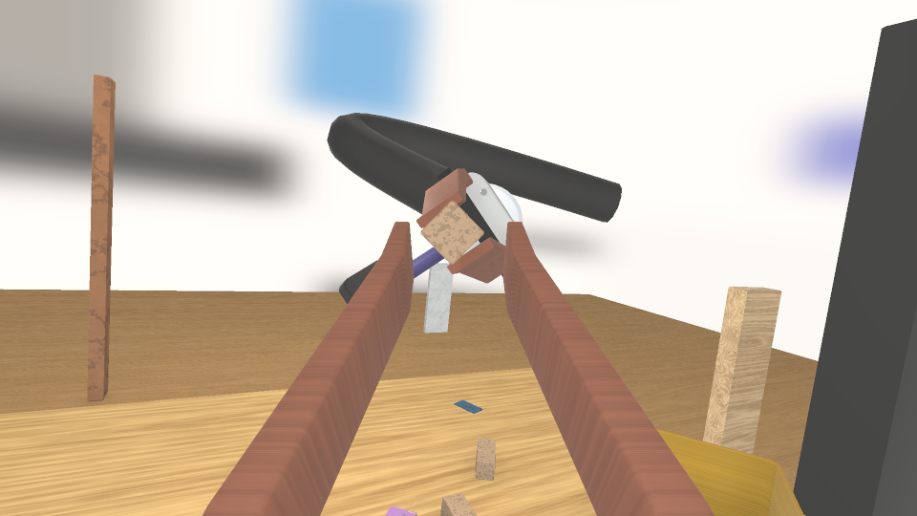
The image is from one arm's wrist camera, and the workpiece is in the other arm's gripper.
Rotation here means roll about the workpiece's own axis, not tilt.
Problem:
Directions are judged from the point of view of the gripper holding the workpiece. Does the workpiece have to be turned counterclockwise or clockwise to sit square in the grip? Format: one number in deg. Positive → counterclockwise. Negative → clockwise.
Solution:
11
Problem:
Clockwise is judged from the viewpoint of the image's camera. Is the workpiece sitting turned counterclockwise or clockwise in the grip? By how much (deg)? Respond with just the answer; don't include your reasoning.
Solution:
11° counterclockwise
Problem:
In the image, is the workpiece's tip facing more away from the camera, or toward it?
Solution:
Toward
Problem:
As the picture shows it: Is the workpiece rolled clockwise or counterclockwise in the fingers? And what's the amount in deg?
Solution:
11° counterclockwise
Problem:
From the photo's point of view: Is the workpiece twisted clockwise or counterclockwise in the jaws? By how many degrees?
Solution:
11° counterclockwise
